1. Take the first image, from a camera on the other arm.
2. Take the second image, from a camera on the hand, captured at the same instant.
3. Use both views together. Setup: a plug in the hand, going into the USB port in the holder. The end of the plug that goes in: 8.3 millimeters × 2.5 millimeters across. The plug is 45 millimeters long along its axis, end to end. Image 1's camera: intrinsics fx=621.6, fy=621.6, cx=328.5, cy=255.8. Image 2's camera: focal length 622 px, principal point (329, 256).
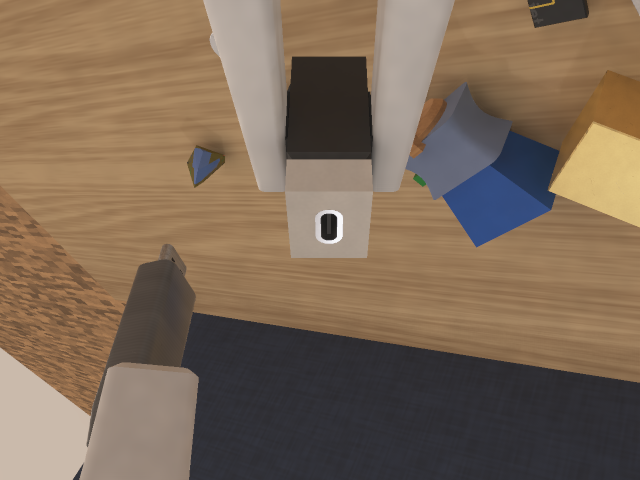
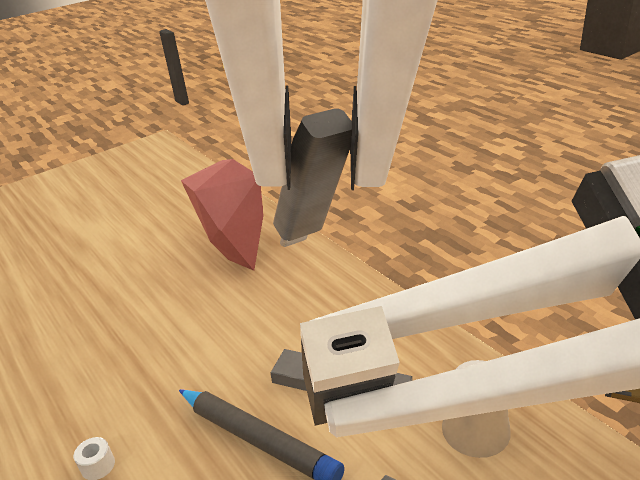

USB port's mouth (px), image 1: (329, 227)
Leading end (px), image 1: (174, 257)
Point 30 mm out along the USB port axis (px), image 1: (329, 366)
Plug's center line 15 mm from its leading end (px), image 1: (159, 311)
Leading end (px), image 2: (293, 240)
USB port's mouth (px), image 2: (348, 342)
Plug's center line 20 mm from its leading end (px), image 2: (306, 194)
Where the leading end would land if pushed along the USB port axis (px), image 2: (293, 244)
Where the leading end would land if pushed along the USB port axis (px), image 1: (176, 249)
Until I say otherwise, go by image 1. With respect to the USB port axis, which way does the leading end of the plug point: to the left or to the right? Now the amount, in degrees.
2° right
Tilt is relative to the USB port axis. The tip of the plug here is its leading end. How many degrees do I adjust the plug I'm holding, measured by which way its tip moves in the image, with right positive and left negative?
-2°
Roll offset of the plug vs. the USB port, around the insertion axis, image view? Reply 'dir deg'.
ccw 17
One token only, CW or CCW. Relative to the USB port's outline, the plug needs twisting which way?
CW
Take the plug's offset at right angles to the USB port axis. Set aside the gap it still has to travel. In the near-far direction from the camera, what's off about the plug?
It's too far from the camera.
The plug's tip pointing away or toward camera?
away
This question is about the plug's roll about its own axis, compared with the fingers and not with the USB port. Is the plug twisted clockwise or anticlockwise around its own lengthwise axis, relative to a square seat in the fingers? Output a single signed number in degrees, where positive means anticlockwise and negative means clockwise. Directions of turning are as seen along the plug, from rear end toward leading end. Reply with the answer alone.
30
